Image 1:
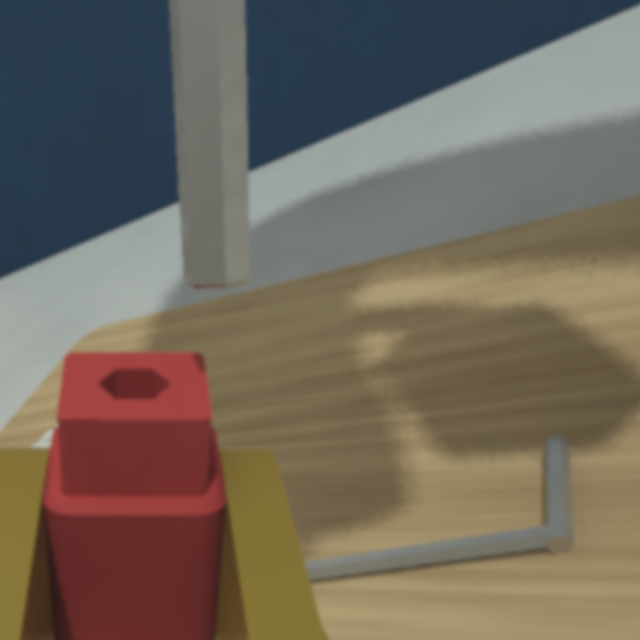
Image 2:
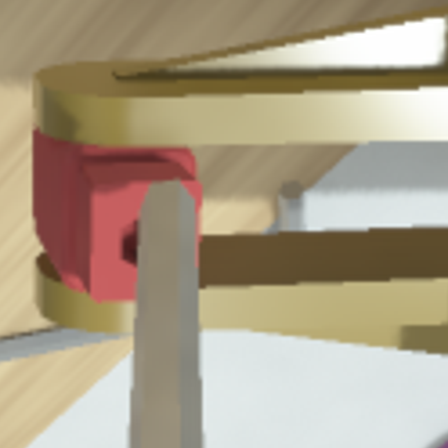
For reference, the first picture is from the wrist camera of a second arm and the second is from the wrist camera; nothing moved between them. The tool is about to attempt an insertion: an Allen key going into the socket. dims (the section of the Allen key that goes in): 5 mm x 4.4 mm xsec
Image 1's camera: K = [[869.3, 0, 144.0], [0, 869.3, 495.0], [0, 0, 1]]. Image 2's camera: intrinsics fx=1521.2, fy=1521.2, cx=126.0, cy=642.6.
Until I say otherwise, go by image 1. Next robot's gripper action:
Swing the Allen key's rear end 5 degrees right and 14 degrees to the near side, pivoting on its tip. Twist it 19 degrees counterclockwise, as seen from its rear end. Shift the Allen key 6 mm left. Then guide it straight in.
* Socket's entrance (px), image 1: (134, 383)
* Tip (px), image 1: (216, 283)
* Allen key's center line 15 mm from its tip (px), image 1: (208, 54)
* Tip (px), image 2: (167, 204)
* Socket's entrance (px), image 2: (145, 242)
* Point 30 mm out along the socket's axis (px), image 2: (234, 355)
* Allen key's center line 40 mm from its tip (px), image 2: (165, 410)
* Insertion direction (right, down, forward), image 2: [-0.22, -0.52, 0.82]
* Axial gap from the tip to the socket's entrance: 8 mm
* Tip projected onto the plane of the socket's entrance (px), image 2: (146, 179)
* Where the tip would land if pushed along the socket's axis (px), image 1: (210, 382)
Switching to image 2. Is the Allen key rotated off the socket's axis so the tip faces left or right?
Right
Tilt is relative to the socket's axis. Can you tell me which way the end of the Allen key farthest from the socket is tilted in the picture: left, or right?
Left
